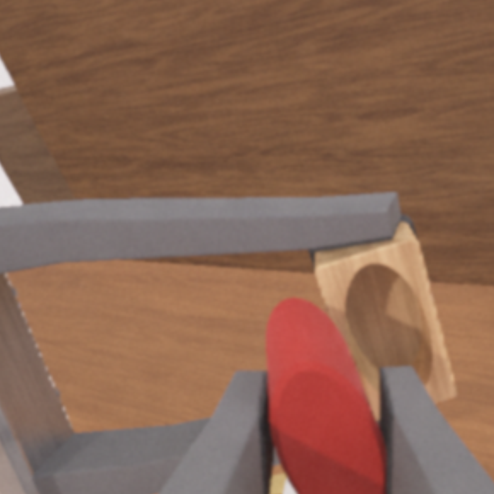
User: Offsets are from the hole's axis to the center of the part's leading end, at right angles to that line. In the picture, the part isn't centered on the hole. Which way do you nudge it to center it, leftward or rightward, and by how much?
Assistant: Rightward, 18 mm
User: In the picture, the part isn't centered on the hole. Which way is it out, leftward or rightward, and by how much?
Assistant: Leftward, 18 mm
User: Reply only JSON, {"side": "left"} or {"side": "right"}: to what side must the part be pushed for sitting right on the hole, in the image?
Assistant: {"side": "right"}
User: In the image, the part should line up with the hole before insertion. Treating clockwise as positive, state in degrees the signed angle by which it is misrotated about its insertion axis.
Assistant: -1.7°
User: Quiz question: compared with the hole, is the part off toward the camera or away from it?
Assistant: Away from it
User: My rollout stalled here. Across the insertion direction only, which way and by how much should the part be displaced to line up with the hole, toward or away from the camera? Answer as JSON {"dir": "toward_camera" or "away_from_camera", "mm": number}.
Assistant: {"dir": "toward_camera", "mm": 4}
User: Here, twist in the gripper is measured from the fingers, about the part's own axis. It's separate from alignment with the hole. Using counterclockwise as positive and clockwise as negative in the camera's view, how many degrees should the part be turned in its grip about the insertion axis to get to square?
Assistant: -17.7°
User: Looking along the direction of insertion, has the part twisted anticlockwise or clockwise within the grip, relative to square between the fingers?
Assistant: anticlockwise
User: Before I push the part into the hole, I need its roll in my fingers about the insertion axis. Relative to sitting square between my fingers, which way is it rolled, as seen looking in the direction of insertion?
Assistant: Counterclockwise
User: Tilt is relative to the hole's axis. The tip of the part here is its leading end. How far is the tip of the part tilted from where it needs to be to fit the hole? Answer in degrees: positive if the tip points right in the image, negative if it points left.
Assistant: -5.0°
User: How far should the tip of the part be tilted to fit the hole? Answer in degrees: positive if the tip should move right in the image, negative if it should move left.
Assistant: +5.0°
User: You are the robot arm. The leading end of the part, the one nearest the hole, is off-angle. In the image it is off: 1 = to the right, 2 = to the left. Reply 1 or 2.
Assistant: 2
